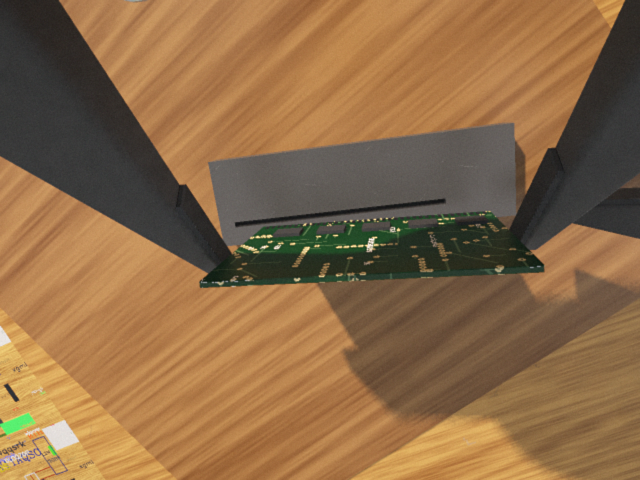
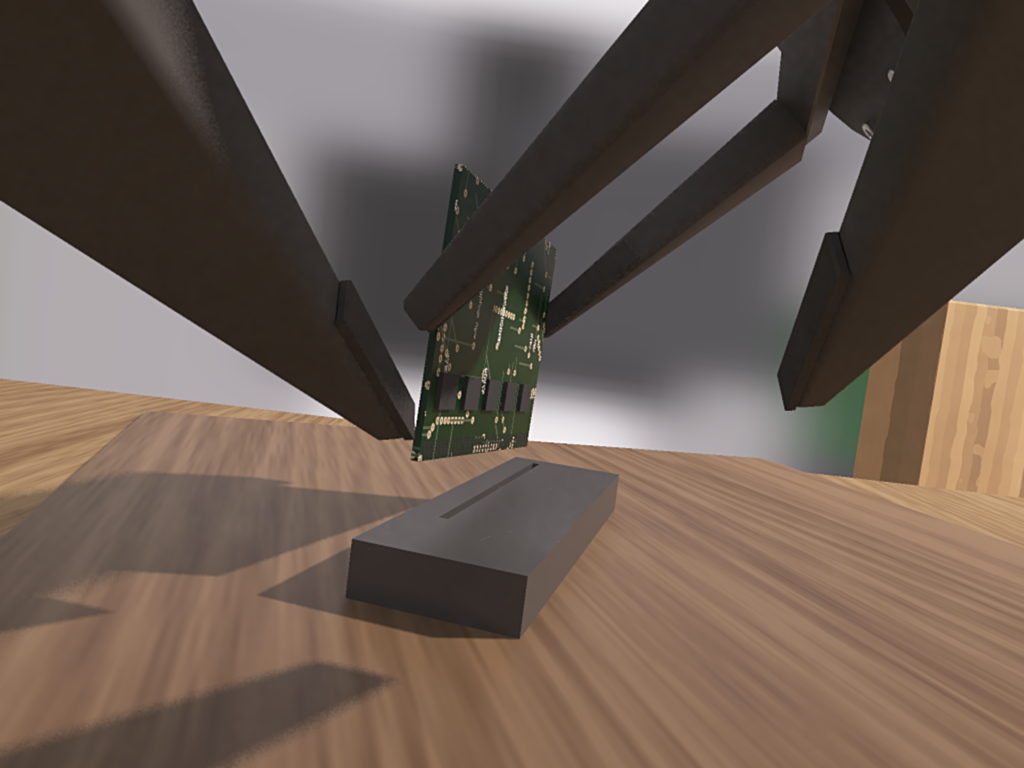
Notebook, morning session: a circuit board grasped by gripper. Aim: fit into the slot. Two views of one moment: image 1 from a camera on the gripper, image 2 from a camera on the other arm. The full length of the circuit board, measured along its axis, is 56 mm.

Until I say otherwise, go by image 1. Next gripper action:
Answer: Tilt the circuit board's rear end 4.7 degrees right, pivoting on its leading end. Move the circuit board 1.19 cm left and 0.05 cm toward the top of the picture. Then push it straight in.
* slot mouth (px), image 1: x=337, y=213
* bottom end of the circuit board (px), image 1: x=371, y=221
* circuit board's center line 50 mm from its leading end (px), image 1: x=361, y=269
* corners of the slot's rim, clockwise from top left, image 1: x=237, y=221, x=441, y=198, x=442, y=204, x=238, y=227
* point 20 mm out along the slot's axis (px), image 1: x=335, y=226
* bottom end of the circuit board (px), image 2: x=480, y=452
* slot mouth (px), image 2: x=498, y=485
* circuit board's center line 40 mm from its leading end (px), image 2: x=506, y=281
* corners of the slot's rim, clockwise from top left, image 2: x=440, y=515, x=531, y=463, x=538, y=464, x=450, y=517
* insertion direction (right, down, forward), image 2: [-0.12, 0.99, 0.08]
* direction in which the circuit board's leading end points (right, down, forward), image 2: [-0.15, 0.99, 0.00]
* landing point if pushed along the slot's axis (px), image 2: x=475, y=492
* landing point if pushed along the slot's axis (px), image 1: x=370, y=215
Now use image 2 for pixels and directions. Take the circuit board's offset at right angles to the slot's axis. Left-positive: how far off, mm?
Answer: 5.3 mm
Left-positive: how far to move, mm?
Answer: -5.3 mm
